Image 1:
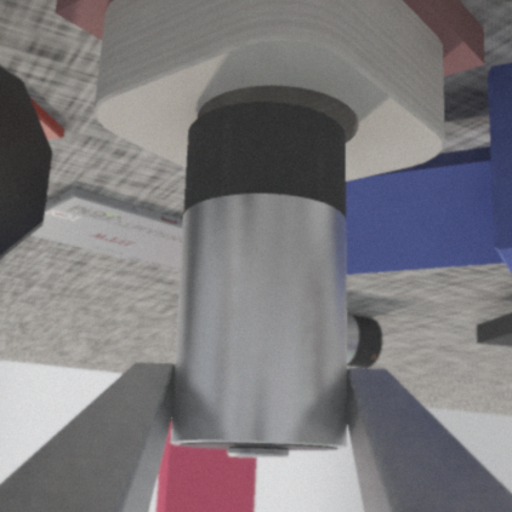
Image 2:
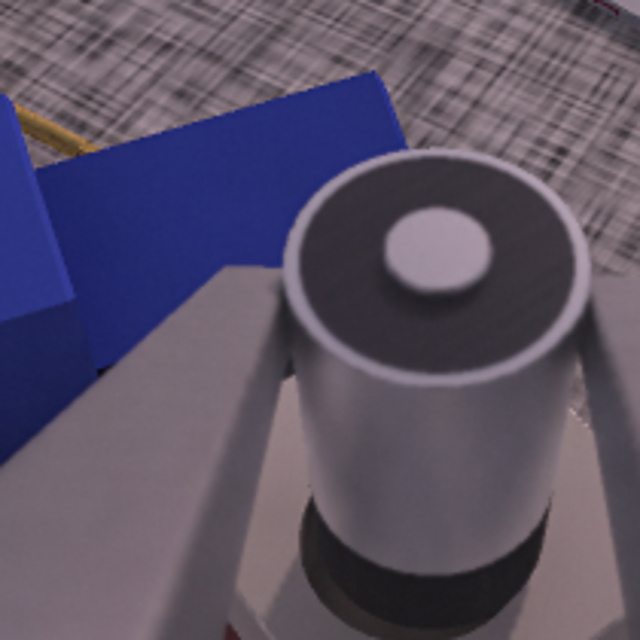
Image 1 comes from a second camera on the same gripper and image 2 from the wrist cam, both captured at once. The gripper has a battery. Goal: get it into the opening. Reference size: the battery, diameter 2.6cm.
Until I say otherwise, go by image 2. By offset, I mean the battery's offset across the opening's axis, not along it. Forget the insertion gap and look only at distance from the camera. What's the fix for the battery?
Move it toward the camera.

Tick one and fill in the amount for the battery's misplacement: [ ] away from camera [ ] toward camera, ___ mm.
Away from camera, 1 mm

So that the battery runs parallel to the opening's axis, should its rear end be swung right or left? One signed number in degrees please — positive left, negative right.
-1

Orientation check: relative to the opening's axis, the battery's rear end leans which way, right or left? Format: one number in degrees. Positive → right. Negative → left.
-1
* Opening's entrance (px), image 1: [277, 125]
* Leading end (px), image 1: [266, 136]
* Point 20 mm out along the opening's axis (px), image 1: [272, 240]
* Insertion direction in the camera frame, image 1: [0.05, -0.96, 0.27]
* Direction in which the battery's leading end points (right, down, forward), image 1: [0.03, -0.96, 0.27]
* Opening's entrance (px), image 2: [414, 539]
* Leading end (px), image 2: [430, 527]
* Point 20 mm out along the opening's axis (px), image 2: [419, 454]
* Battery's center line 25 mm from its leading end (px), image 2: [433, 414]
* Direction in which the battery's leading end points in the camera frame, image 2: [-0.01, 0.71, 0.70]
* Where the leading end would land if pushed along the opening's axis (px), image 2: [429, 534]
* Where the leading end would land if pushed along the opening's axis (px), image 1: [267, 126]

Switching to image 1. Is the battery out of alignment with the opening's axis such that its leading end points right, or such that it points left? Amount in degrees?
1° left
